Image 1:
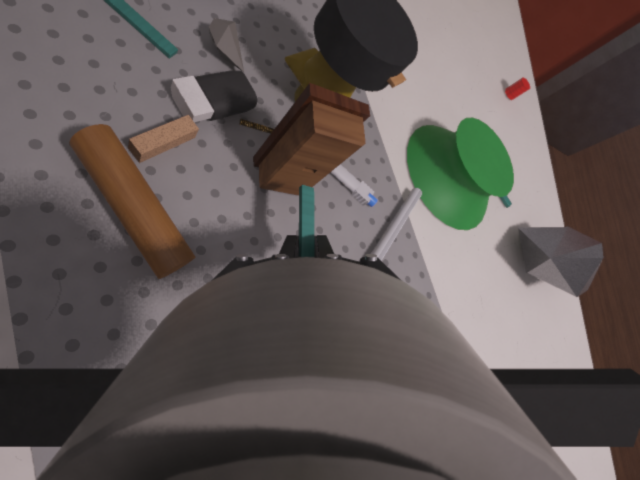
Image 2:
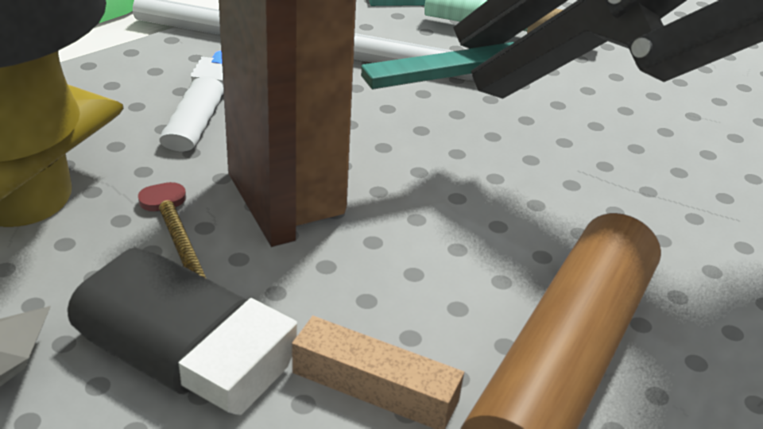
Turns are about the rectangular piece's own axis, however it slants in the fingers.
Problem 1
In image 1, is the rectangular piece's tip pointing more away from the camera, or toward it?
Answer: Away
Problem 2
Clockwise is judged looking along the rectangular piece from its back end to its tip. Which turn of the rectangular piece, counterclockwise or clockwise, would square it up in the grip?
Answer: Counterclockwise
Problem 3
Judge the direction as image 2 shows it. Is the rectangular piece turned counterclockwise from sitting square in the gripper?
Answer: Yes
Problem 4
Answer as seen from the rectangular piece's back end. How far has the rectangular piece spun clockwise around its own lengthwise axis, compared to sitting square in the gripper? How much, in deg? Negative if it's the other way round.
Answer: 31
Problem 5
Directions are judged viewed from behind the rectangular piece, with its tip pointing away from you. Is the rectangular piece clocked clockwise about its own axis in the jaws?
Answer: Yes
